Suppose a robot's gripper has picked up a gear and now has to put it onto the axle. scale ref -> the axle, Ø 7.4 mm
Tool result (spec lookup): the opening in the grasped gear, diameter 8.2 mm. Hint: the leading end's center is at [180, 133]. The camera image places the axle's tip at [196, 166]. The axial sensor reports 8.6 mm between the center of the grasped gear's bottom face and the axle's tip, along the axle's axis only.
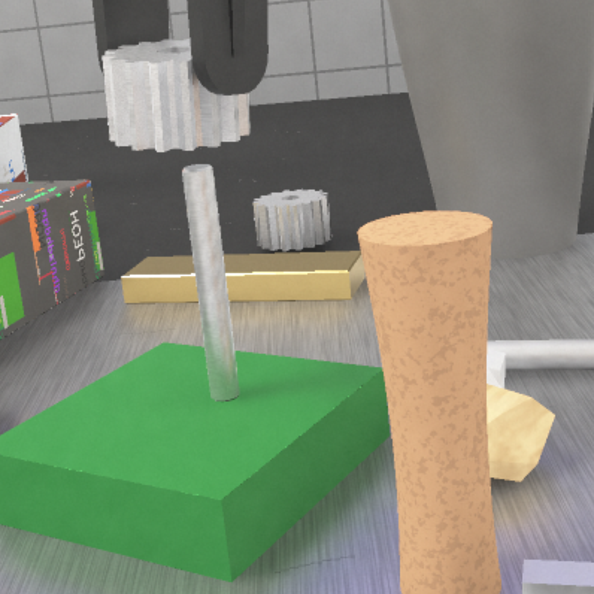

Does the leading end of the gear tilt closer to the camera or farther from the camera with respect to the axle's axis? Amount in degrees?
Farther, 5°
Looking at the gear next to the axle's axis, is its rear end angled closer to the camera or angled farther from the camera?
Closer
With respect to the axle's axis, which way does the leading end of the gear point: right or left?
Left
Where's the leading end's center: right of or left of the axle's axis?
Left
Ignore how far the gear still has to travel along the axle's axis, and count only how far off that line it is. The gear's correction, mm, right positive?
3 mm
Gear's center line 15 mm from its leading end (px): [176, 69]
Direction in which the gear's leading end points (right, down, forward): [0.05, 0.94, 0.33]
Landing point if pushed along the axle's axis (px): [185, 169]
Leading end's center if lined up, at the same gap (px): [192, 130]
